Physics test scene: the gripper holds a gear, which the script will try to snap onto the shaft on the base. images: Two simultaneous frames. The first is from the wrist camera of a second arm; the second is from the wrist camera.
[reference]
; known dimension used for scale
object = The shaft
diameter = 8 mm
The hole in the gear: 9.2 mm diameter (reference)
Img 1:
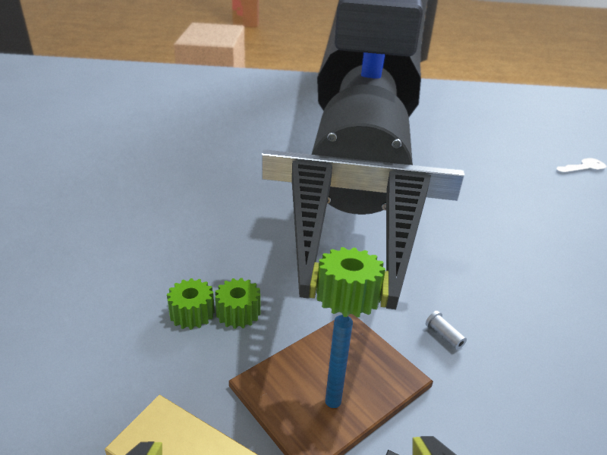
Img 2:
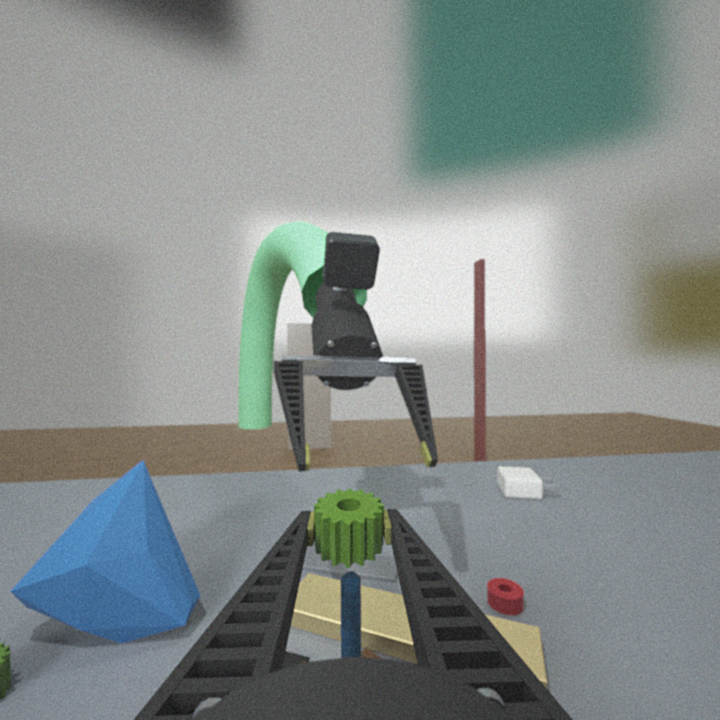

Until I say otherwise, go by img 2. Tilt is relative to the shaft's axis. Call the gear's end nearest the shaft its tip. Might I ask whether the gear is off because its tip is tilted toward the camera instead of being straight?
No

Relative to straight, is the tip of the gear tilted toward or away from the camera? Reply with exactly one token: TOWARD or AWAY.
AWAY

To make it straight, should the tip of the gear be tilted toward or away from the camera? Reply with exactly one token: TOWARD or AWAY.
TOWARD
